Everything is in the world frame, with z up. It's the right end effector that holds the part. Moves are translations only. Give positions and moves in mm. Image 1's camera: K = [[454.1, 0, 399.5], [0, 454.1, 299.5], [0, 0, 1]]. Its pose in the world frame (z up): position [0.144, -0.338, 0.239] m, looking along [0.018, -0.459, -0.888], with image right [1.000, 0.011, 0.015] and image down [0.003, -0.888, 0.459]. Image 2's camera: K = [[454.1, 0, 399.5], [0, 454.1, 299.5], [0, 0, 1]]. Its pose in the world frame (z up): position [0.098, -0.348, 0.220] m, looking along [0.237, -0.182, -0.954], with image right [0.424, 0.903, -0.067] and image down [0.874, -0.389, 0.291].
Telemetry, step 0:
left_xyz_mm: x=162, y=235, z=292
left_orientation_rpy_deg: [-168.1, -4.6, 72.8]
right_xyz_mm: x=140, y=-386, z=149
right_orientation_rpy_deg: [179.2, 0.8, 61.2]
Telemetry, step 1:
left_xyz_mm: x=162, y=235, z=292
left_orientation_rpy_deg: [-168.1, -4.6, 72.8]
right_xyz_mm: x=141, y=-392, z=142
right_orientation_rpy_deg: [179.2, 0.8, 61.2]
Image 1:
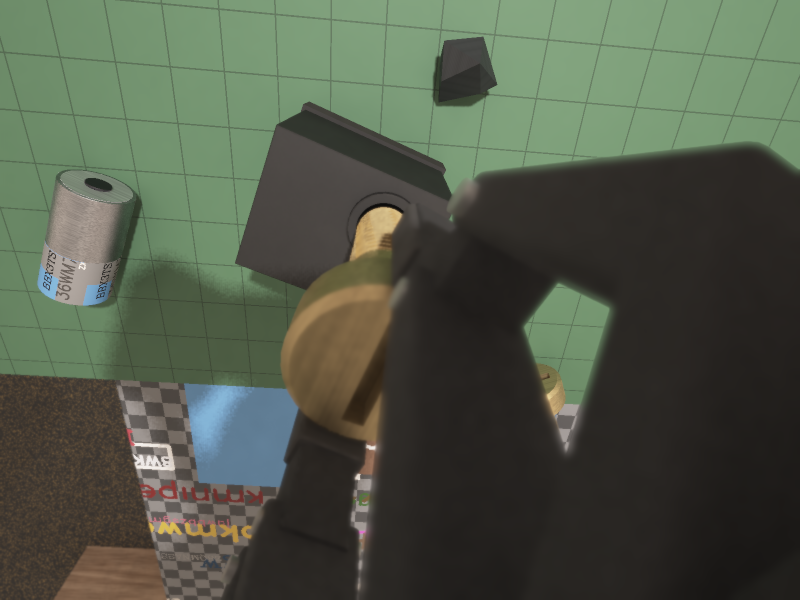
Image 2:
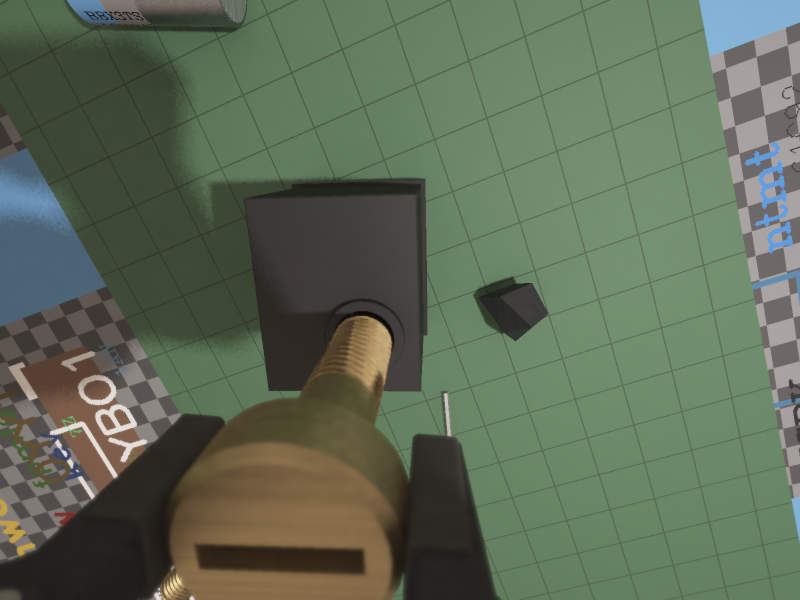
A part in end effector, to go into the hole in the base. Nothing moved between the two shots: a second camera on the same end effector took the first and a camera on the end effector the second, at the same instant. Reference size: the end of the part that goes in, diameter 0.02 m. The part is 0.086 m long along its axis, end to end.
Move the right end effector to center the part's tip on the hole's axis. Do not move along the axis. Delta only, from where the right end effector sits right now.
x=0, y=0, z=0
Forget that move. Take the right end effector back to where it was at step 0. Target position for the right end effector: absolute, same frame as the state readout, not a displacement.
x=140, y=-386, z=149
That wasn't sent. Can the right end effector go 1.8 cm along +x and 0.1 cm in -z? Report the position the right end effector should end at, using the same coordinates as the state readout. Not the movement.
x=159, y=-392, z=141
